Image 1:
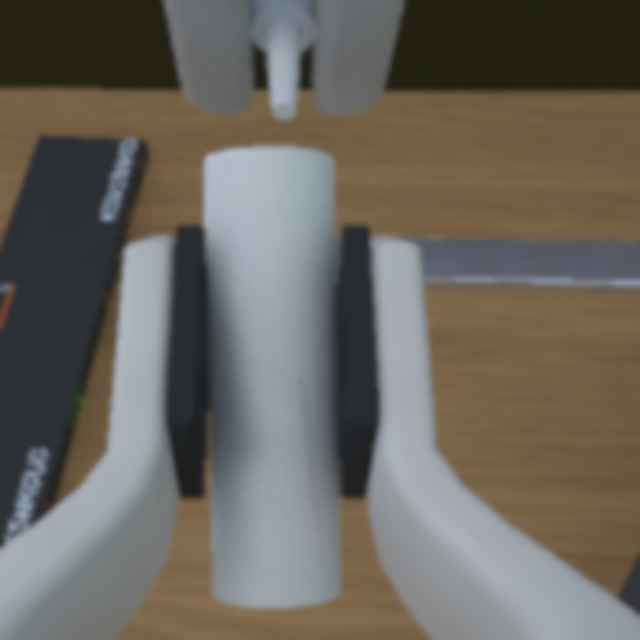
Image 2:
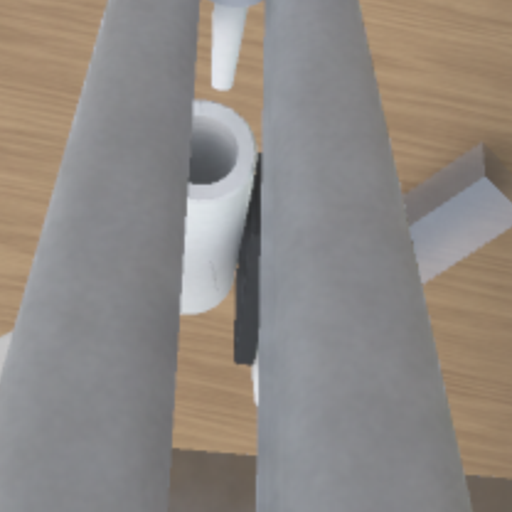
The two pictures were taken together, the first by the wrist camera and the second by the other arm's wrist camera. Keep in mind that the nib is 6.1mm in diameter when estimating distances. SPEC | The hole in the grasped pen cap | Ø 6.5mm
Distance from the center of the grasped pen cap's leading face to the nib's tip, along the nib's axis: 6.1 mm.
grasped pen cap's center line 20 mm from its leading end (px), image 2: (192, 227)
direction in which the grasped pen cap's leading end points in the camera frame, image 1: [-0.02, -1.00, -0.02]
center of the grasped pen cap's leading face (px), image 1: (269, 158)
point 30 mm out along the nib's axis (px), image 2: (191, 348)
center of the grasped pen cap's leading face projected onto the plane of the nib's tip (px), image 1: (269, 99)
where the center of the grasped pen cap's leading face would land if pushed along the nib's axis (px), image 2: (207, 91)
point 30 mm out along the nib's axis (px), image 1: (286, 448)

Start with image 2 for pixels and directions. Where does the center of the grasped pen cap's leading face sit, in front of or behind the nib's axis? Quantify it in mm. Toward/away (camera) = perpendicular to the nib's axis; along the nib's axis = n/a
in front, 1 mm

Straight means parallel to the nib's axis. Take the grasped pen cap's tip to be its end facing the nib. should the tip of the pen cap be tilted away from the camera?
yes
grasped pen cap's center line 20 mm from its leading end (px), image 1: (274, 422)
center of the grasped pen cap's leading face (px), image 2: (201, 150)
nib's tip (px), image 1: (284, 111)

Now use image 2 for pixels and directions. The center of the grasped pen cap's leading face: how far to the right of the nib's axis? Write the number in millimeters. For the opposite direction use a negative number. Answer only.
-1
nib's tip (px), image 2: (221, 84)
